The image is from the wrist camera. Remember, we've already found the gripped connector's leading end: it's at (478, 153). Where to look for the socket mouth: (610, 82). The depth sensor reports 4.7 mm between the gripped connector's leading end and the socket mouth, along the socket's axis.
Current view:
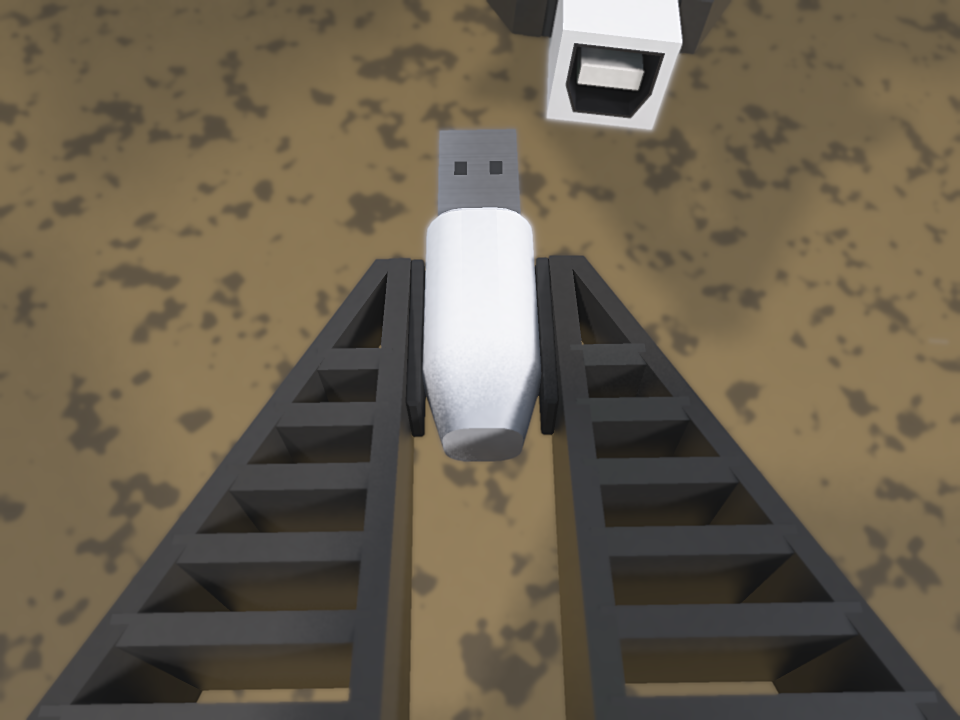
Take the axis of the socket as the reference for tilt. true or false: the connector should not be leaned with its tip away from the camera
false

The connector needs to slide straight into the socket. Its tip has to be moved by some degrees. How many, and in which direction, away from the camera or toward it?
1.5 degrees, away from the camera.

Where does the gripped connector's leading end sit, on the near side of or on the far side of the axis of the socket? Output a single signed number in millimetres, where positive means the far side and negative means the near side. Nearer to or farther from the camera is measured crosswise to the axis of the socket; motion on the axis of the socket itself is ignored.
5.6

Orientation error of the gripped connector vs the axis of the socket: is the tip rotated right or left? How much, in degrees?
4.5° left

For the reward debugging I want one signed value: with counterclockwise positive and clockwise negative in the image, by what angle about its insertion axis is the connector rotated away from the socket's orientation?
5.2°
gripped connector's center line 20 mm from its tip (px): (480, 307)
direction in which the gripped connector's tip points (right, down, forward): [-0.01, -0.86, 0.52]
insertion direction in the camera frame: [0.07, -0.84, 0.53]
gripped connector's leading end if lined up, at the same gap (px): (611, 113)
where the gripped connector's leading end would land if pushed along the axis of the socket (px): (481, 123)
